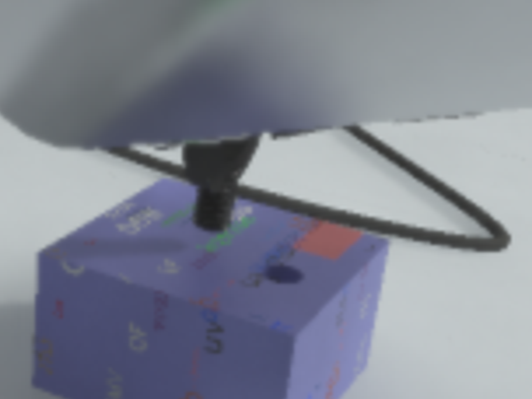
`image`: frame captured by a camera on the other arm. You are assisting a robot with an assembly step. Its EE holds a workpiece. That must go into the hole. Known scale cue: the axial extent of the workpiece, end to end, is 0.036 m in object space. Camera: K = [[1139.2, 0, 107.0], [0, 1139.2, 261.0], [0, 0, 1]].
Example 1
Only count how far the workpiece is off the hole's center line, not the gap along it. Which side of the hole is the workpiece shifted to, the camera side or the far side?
The far side, 10.1 mm.

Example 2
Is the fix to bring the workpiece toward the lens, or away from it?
Toward the lens, 10.1 mm.

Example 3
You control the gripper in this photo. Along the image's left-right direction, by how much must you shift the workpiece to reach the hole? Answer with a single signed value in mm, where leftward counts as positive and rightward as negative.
-14.9 mm

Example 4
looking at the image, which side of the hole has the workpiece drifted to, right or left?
left

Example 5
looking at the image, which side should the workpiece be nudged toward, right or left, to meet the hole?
right
